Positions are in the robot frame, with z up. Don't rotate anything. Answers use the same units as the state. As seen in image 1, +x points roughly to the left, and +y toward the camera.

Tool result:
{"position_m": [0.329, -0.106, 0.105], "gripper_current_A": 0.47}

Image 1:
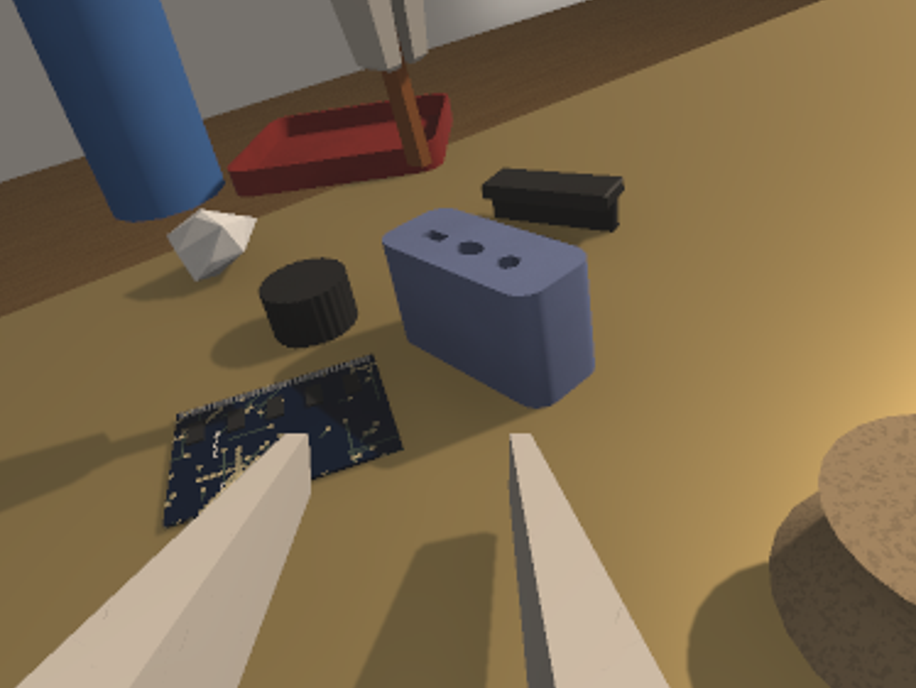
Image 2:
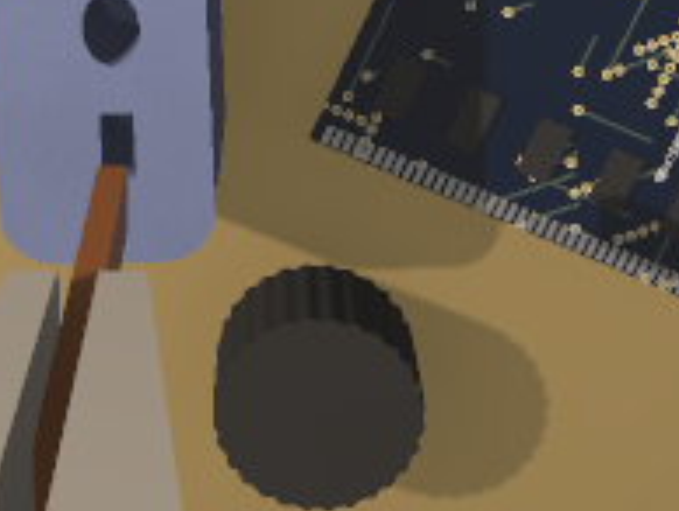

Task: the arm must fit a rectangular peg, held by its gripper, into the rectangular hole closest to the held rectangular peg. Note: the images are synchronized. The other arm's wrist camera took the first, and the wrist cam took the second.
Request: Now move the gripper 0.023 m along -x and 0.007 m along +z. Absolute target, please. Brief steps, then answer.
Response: Now at [0.329, -0.106, 0.105]
Move by [-0.023, 0.000, 0.007]
x: 0.329 - 0.023 = 0.306
y: -0.106 + 0.000 = -0.106
z: 0.105 + 0.007 = 0.112
So: [0.306, -0.106, 0.112]

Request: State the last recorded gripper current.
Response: 0.47 A
